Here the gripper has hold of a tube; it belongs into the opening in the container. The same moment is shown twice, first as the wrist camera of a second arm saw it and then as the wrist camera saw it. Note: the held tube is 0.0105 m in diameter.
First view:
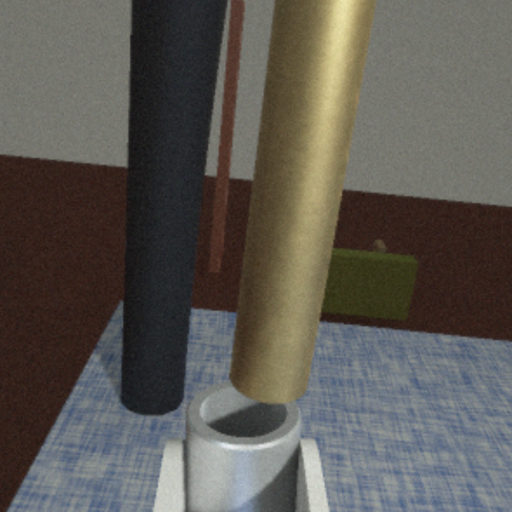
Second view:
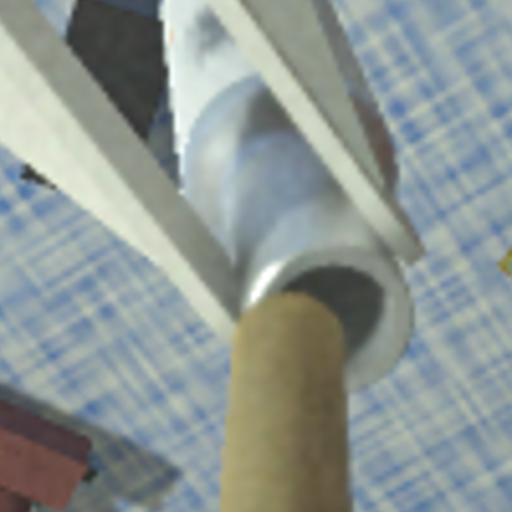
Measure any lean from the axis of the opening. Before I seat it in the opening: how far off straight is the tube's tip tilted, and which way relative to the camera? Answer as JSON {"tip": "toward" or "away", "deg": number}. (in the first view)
{"tip": "away", "deg": 3}

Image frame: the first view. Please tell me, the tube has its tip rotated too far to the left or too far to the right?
Too far to the left.

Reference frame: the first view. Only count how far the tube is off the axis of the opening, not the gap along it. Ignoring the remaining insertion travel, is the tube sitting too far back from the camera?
No.

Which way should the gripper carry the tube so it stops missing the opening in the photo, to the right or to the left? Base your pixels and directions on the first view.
It should carry it to the left.

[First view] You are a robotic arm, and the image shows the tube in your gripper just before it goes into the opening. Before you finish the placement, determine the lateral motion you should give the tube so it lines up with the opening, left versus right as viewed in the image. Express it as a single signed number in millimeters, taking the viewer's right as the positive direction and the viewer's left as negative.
-3.3 mm

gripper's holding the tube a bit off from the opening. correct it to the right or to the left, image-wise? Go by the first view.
to the left
